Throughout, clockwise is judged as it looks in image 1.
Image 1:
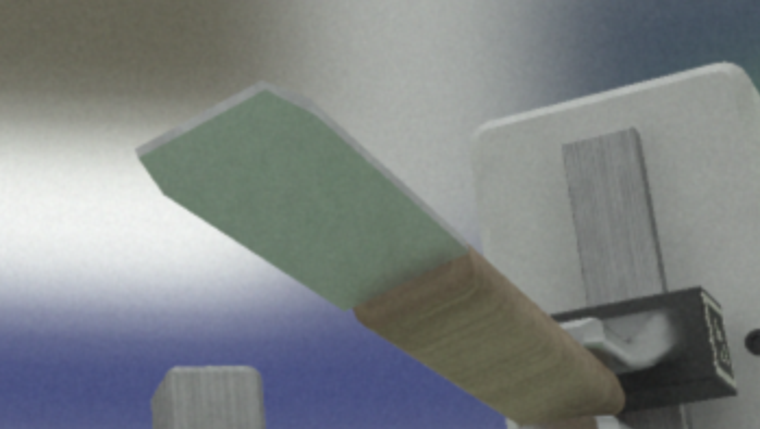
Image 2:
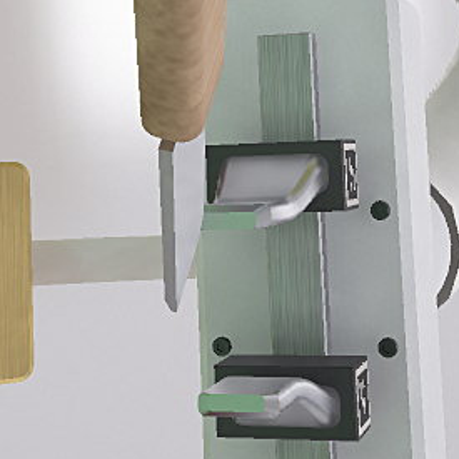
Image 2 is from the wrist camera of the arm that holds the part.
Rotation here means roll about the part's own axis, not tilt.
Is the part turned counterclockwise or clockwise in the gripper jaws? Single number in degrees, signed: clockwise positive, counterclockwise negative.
-15

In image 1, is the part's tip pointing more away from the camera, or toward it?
toward
